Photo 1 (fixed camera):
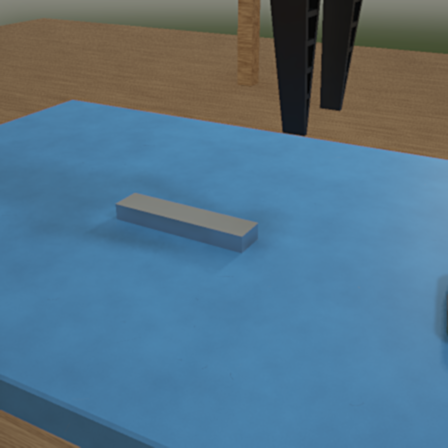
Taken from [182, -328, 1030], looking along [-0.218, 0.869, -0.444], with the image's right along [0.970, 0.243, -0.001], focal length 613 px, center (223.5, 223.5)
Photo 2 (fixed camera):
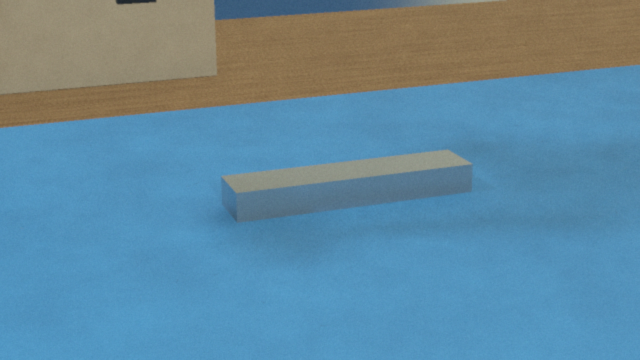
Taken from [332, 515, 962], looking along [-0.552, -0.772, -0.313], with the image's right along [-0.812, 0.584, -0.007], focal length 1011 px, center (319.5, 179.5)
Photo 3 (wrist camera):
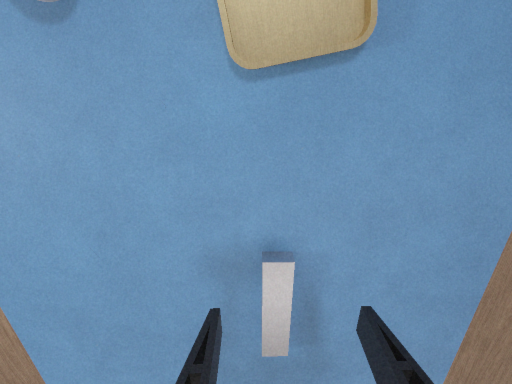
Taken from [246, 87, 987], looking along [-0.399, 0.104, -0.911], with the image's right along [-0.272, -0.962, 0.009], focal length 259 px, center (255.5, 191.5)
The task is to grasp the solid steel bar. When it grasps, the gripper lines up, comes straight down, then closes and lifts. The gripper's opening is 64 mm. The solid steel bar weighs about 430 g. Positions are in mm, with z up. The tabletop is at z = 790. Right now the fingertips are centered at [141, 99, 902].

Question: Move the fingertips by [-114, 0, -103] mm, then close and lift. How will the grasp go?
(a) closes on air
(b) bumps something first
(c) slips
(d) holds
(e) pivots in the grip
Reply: b
